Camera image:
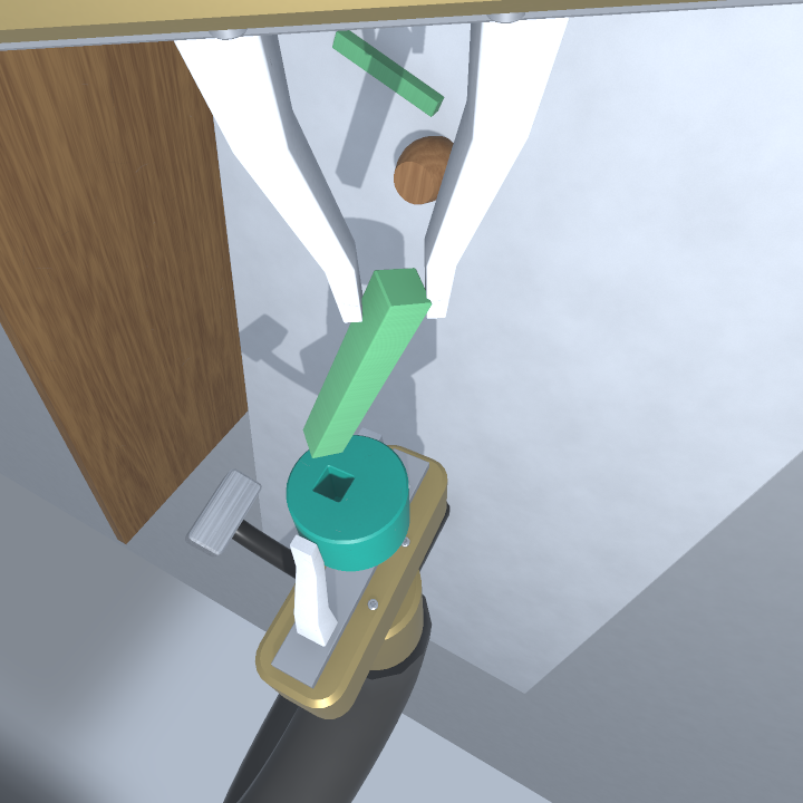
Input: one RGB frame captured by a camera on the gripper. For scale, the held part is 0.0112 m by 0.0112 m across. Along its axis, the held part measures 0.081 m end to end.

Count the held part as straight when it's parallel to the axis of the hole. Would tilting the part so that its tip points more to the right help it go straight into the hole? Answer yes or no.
yes
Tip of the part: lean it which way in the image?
Right
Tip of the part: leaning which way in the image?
Left
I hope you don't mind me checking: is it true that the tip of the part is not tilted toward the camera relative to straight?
Yes
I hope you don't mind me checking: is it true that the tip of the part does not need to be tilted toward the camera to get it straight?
No
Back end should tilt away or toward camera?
away
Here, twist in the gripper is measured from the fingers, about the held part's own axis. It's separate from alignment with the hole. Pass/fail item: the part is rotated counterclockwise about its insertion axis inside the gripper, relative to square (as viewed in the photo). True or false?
True
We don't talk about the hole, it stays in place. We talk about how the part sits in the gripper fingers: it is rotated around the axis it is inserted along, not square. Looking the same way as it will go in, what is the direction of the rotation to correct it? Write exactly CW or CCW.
CW
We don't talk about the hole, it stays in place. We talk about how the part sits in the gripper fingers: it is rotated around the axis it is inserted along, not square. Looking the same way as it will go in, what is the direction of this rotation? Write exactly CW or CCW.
CCW
